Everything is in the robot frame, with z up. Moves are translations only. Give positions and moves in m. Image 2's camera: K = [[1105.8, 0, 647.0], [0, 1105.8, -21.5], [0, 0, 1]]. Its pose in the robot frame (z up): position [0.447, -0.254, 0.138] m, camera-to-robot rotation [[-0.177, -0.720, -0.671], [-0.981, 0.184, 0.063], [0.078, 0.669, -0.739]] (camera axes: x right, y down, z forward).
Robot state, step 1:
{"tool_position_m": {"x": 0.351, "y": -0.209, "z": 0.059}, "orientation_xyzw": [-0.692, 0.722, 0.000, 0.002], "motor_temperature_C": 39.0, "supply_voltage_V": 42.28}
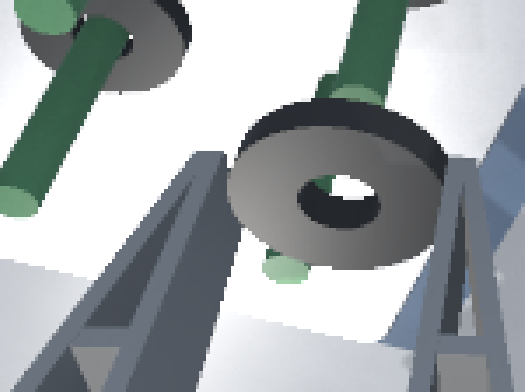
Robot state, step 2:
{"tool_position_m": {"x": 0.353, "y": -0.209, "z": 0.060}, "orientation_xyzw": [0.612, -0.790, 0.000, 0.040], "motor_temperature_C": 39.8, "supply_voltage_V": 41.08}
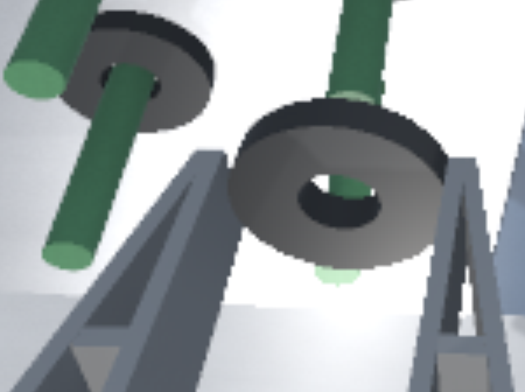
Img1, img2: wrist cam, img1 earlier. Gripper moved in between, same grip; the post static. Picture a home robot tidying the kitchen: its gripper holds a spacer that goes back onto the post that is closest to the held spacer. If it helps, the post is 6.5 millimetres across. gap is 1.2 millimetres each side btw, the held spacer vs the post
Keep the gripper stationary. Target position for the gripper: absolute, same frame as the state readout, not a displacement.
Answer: {"x": 0.353, "y": -0.209, "z": 0.060}
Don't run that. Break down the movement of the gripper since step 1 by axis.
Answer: {"x": 0.002, "y": 0.000, "z": 0.001}
